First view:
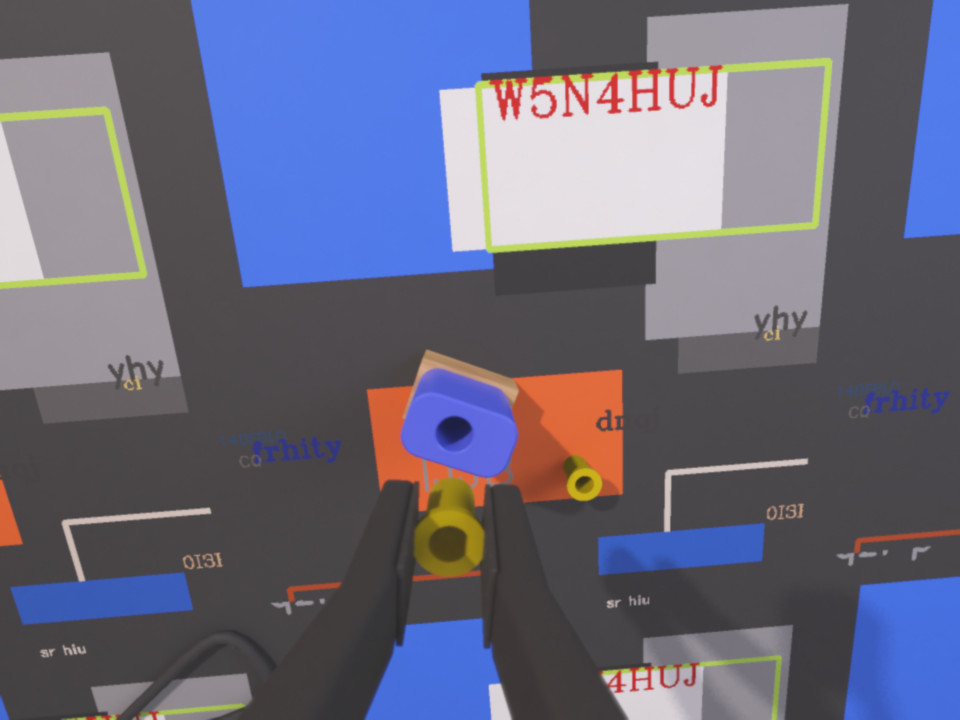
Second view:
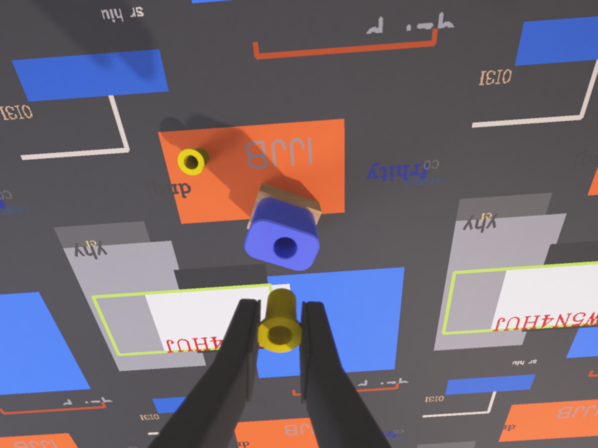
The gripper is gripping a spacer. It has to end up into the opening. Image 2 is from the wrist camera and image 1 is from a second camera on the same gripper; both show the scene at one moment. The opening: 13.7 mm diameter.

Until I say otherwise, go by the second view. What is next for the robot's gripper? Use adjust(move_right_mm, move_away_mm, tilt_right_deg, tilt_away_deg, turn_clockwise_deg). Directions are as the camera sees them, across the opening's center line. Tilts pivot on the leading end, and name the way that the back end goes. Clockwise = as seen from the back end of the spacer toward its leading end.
adjust(0.2, 0.0, 0, 0, 0)
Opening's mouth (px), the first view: [454, 434]
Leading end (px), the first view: [451, 498]
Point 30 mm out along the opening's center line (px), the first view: [452, 472]
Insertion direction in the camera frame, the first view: [-0.03, -0.21, 0.98]
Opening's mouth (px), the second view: [285, 248]
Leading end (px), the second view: [281, 299]
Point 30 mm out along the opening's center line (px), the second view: [283, 278]
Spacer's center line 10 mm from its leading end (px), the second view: [280, 316]
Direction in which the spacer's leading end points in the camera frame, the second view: [-0.02, -0.40, 0.92]
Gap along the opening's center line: 45 mm
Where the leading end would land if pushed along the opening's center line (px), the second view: [284, 248]
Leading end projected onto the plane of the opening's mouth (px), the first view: [455, 434]
